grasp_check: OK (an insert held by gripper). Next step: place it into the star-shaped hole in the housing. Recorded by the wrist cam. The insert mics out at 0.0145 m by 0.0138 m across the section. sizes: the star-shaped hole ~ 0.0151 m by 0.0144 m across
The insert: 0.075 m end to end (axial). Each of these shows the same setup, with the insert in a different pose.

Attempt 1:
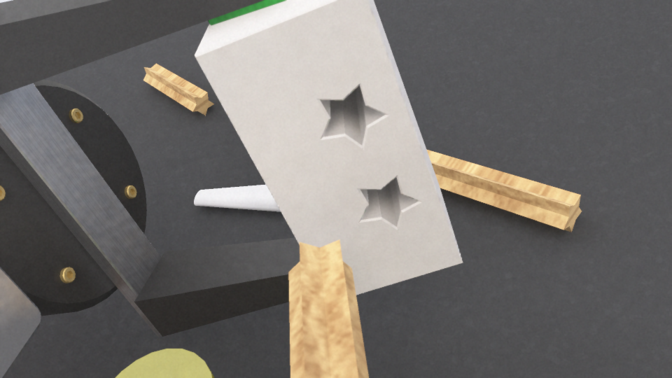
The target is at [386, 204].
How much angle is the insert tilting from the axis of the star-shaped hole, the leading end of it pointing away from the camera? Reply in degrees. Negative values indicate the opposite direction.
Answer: 1.0

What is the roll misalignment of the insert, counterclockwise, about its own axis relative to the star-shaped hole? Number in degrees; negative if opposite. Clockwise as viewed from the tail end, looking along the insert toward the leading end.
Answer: -20.9

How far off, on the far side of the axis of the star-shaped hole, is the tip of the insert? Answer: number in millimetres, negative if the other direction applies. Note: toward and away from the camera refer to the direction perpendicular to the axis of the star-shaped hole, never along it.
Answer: 3.1
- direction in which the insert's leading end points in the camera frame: [-0.08, -0.54, 0.84]

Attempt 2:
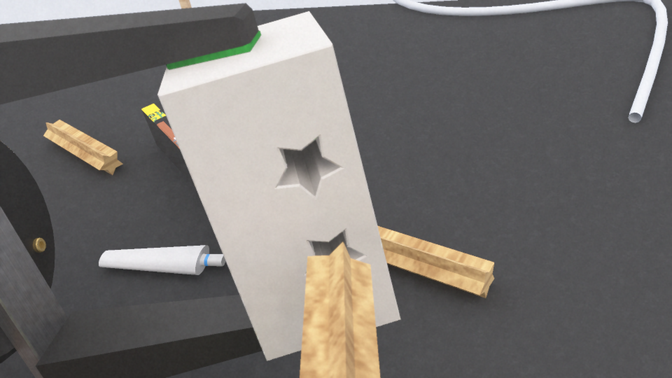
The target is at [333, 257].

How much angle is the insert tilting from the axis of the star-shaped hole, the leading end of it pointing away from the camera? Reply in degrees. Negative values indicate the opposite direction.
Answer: -1.0

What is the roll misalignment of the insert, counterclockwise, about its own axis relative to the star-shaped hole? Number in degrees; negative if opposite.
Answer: 12.9

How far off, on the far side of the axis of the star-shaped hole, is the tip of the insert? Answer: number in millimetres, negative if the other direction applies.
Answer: -4.1
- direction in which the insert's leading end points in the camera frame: [0.00, -0.50, 0.86]

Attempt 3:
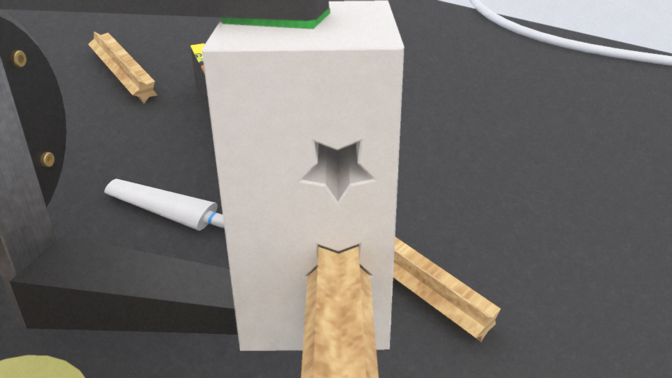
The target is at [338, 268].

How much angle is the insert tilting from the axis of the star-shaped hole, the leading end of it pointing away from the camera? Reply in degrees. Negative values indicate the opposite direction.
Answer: 0.0

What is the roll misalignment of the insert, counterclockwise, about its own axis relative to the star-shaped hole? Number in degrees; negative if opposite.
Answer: 0.0

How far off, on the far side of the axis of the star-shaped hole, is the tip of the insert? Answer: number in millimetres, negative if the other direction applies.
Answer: 0.0
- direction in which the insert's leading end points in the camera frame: [0.00, -0.50, 0.86]

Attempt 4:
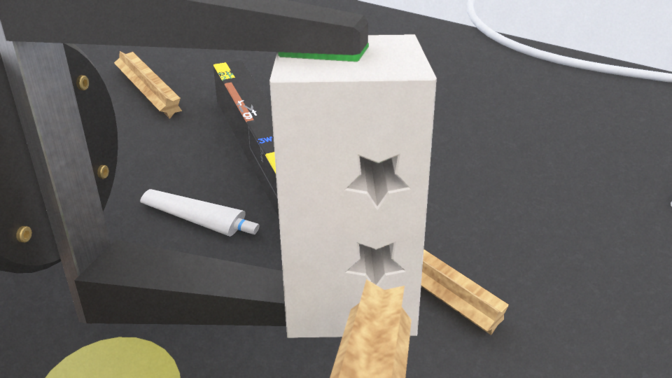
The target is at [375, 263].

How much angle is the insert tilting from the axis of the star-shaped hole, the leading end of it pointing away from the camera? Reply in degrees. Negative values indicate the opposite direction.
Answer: 12.4

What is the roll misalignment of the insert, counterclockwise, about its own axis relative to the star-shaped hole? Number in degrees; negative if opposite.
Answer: -5.3

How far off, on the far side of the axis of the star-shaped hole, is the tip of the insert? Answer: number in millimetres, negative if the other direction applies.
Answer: -2.8
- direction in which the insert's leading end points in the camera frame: [0.17, -0.30, 0.94]

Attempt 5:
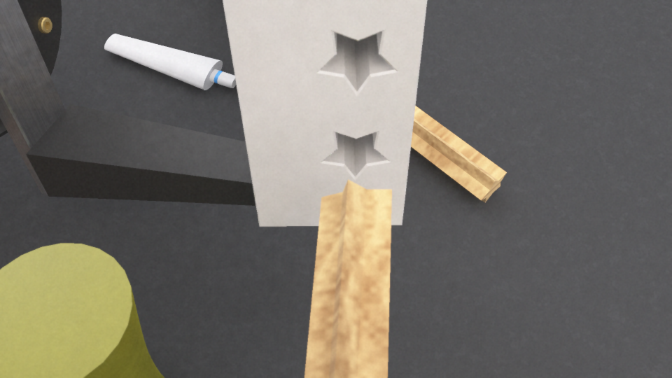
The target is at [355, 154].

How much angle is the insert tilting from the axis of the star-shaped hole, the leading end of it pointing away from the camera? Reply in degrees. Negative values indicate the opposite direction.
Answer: -12.0

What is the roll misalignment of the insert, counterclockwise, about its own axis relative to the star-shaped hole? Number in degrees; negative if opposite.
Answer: -18.5

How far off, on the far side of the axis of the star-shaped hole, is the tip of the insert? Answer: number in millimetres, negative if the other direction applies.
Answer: -6.5
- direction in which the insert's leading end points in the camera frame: [0.07, -0.85, 0.52]

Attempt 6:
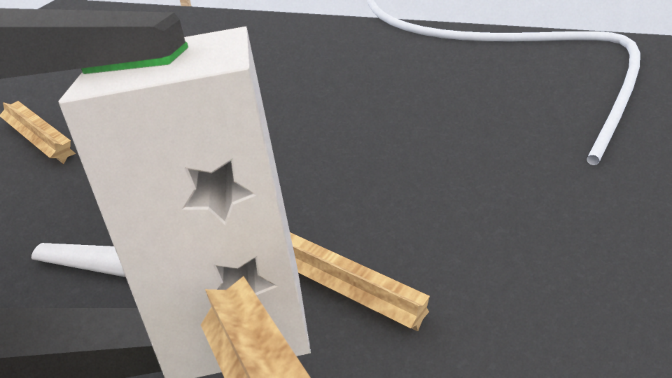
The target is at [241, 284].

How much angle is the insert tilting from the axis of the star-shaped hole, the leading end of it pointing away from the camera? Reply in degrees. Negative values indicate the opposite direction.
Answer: 7.2

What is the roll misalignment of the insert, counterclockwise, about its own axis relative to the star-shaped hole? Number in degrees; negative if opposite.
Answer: -2.9

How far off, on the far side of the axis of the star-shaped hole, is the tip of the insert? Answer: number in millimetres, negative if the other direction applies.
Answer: 0.5
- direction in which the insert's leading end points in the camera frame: [-0.43, -0.33, 0.84]

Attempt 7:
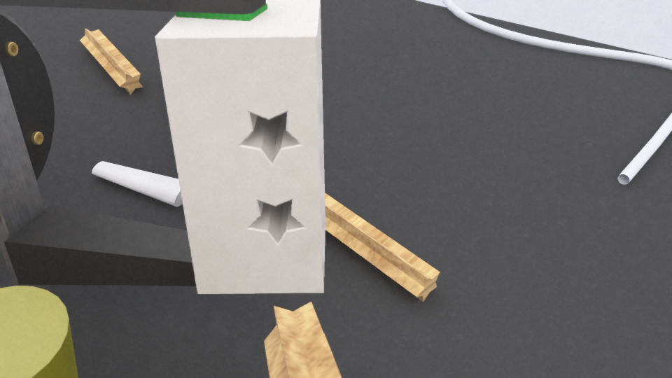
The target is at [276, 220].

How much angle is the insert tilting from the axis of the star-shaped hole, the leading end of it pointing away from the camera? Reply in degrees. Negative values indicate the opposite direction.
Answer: 20.4

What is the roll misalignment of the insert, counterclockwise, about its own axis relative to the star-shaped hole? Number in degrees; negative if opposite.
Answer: 0.0

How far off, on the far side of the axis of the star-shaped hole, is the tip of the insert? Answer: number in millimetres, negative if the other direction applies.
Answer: 8.9
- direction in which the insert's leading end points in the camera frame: [-0.18, -0.19, 0.97]
